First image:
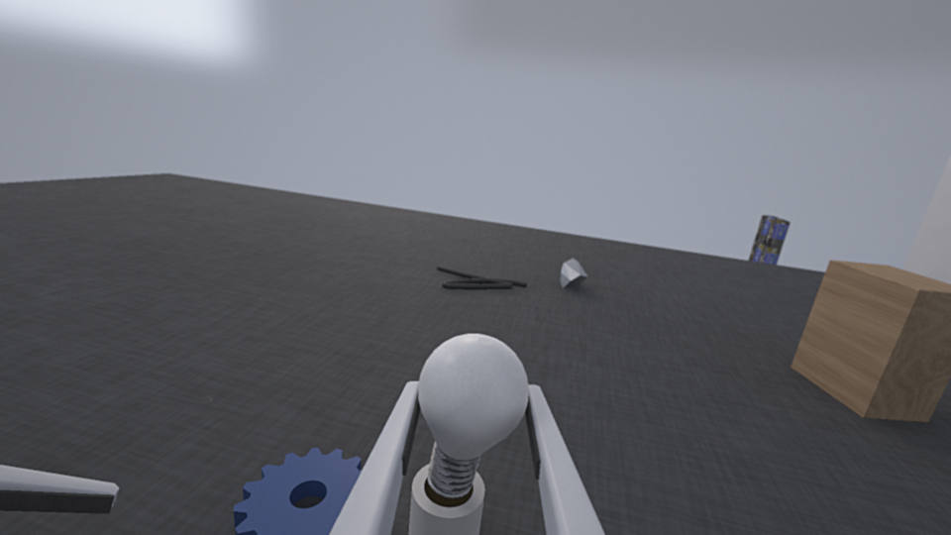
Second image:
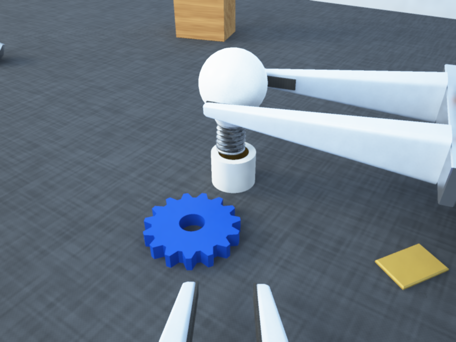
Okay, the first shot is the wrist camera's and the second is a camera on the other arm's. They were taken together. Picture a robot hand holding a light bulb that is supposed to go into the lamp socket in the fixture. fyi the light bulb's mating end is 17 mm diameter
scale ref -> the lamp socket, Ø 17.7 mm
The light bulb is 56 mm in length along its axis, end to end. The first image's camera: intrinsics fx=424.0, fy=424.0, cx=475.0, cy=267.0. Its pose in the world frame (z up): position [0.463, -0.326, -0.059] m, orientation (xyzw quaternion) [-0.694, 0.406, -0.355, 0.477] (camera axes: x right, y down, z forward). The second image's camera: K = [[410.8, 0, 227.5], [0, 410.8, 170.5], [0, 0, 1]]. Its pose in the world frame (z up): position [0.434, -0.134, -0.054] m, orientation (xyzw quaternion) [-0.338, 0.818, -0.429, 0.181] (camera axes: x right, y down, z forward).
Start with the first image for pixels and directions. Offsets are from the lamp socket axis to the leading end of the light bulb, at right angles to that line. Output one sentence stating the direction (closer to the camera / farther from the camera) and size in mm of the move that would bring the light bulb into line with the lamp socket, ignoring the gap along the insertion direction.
Move it 1.9 mm closer to the camera.
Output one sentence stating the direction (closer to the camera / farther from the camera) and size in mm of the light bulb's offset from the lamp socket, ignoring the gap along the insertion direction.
The light bulb is 1.9 mm farther from the camera.
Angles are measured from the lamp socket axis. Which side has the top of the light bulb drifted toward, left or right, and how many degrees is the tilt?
Right, 7°
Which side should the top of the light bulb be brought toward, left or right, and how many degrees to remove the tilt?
Left, 7°
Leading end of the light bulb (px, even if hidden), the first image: [449, 480]
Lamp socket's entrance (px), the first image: [448, 486]
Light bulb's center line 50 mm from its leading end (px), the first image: [481, 358]
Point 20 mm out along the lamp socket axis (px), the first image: [453, 439]
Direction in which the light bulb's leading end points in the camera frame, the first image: [-0.22, 0.93, 0.29]
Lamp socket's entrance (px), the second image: [233, 151]
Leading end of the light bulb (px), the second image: [230, 149]
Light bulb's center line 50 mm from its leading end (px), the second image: [234, 61]
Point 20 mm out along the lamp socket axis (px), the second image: [233, 120]
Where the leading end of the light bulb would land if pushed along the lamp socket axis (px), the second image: [230, 150]
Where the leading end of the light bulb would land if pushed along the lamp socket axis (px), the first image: [449, 482]
